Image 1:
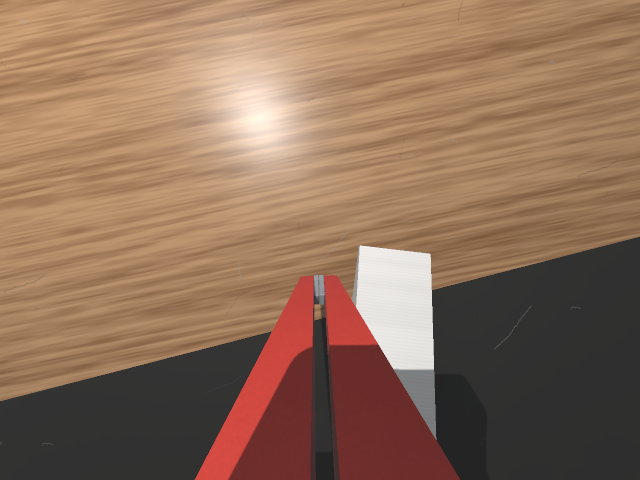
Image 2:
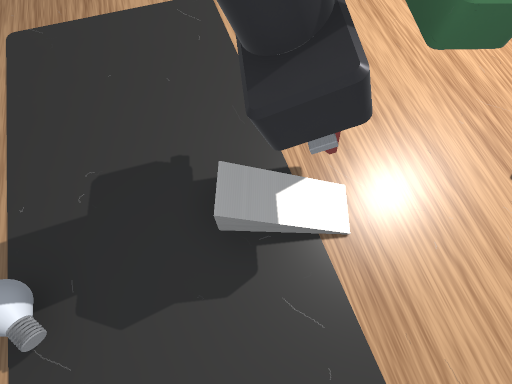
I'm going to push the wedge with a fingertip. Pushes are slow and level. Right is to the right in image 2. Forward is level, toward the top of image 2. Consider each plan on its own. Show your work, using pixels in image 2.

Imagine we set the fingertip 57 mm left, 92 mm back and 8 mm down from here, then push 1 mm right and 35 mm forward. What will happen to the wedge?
Center of mass: (266, 201)
Path: (267, 250) to (267, 208)
The line of the push goes through the center of mass.
That leaves almost no lever to turn it.
Answer: It slides along with almost no turn.

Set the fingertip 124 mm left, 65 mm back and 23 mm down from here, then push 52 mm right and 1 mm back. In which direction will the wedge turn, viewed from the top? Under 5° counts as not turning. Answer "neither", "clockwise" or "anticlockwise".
Center of mass: (266, 201)
Path: (188, 222) to (248, 224)
Looking along the push, its line passes 20 mm right of the center of mass.
Pushing on the right turns it counterclockwise.
Answer: anticlockwise

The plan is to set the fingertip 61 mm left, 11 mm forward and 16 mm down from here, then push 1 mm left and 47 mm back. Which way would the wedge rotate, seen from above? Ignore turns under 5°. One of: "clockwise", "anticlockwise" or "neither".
Center of mass: (266, 201)
Path: (261, 143) to (260, 189)
Looking along the push, its line passes 6 mm right of the center of mass.
Pushing on the right turns it counterclockwise.
Answer: anticlockwise

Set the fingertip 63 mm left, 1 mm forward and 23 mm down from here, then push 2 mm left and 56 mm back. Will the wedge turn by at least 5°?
Center of mass: (266, 201)
Path: (259, 156) to (257, 211)
Looking along the push, its line passes 8 mm right of the center of mass.
Pushing on the right turns it counterclockwise.
Answer: Yes
